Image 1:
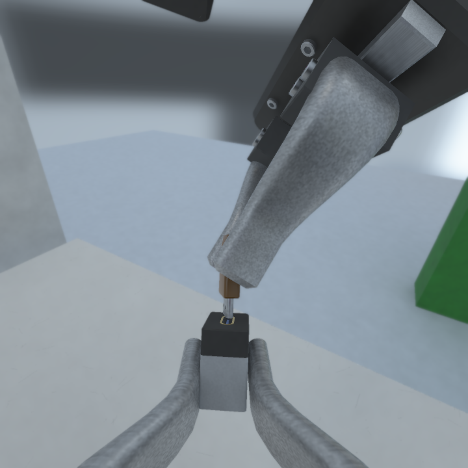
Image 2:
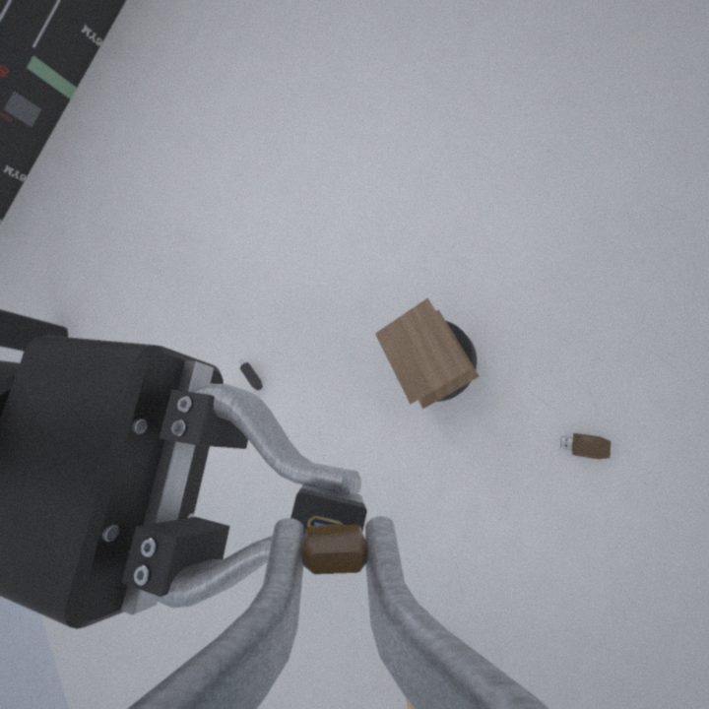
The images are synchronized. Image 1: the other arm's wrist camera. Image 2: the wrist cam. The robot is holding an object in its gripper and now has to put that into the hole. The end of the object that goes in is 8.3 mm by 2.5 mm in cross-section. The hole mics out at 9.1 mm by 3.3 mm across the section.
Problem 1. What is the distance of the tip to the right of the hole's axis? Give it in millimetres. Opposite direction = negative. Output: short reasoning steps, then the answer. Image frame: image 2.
Tip at (332, 529), hole at (326, 527)
Gap along the axis ≈ 0.9 mm
Pushed straight in, it lands at (332, 528)
Its miss has a component of 6.4 px to the right
Scale that way ≈ 3.65 px/mm
Offset = 6.4 / 3.65 = 1.8 mm
Final answer: 1.8

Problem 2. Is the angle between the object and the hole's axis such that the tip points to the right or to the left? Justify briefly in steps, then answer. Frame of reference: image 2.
Tip at (332, 529)
20 mm back along its center line: (335, 551)
If it were straight, that would be at (331, 550)
The difference has a component of 3.6 px to the right
At about 4.47 px/mm, that's 3.6 / 4.47 = 0.8 mm
Its tail end leans asin(0.8 / 20) = 2° that way, so its tip points to the left
Final answer: Left

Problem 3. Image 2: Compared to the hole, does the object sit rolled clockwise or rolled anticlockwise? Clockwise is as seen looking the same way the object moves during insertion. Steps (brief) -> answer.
Across its tip, its midline runs from (317, 529) to (347, 528)
Matched to the hole, that would run from (317, 525) to (347, 532)
So it's rolled about 14° anticlockwise
Final answer: Anticlockwise

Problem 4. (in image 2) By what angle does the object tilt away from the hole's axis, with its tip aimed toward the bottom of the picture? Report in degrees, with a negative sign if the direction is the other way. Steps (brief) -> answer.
Tip at (332, 529)
20 mm back along its center line: (335, 551)
If it were straight, that would be at (331, 550)
The difference has a component of 0.9 px toward the bottom of the picture
At about 4.79 px/mm, that's 0.9 / 4.79 = 0.2 mm
Its tail end leans asin(0.2 / 20) = 1° that way, so its tip points toward the top of the picture
Final answer: -1
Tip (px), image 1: (227, 315)
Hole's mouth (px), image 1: (227, 320)
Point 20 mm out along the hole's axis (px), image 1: (229, 260)
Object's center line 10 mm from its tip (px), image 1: (228, 286)
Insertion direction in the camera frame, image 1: [-0.04, 1.00, -0.03]
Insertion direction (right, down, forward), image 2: [-0.04, 0.19, 0.98]
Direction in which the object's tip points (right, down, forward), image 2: [-0.08, 0.18, 0.98]
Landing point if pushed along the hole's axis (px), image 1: (227, 318)
